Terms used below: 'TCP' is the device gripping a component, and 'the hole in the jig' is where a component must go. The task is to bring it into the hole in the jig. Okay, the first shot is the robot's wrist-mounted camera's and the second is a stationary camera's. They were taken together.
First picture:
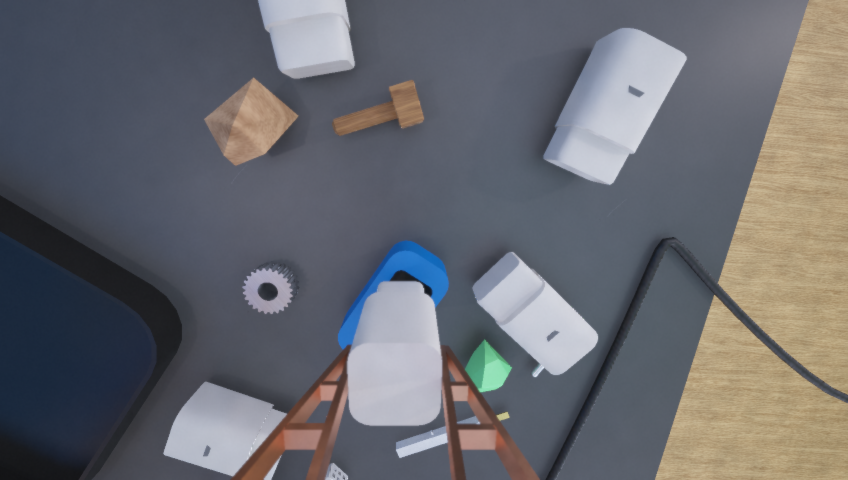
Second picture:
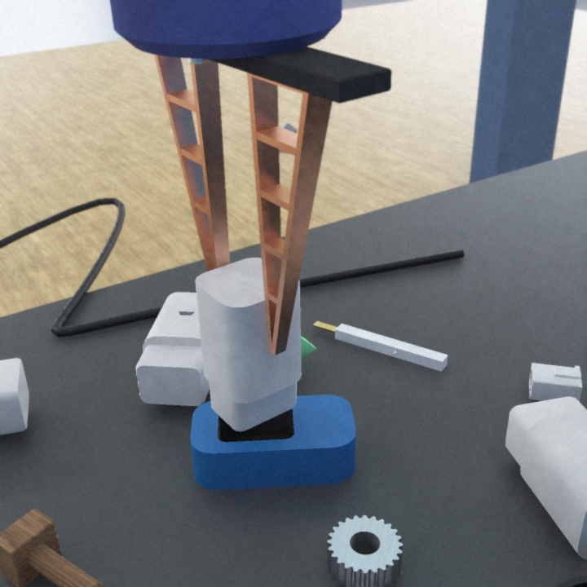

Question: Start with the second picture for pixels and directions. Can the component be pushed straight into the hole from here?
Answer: No. Twist the component 33.4° clockwise, as seen from its back end. Then push it straight in.

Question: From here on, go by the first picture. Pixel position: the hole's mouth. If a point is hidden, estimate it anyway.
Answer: x=400, y=302

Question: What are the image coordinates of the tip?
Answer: x=400, y=309

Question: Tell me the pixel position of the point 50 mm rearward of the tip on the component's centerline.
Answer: x=396, y=371

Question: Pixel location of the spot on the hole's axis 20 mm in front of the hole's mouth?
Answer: x=399, y=320

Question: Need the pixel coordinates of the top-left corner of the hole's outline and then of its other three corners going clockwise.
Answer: x=399, y=267, x=435, y=290, x=402, y=335, x=366, y=313

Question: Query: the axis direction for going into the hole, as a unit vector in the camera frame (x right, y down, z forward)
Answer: [-0.02, -0.25, 0.97]

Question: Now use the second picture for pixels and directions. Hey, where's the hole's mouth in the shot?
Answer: x=255, y=422

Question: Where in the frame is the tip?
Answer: x=254, y=406

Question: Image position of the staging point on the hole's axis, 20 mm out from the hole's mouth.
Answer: x=253, y=382

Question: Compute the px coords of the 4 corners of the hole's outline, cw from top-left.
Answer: x=218, y=407, x=292, y=404, x=294, y=438, x=217, y=442

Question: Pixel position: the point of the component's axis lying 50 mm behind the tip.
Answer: x=248, y=299

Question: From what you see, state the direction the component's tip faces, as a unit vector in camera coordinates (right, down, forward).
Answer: [0.02, 0.87, 0.49]

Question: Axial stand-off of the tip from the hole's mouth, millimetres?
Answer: 8 mm

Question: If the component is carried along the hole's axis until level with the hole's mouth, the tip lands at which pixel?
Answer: x=255, y=422

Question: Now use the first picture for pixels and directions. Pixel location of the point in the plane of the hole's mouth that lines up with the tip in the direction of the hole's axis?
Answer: x=401, y=301
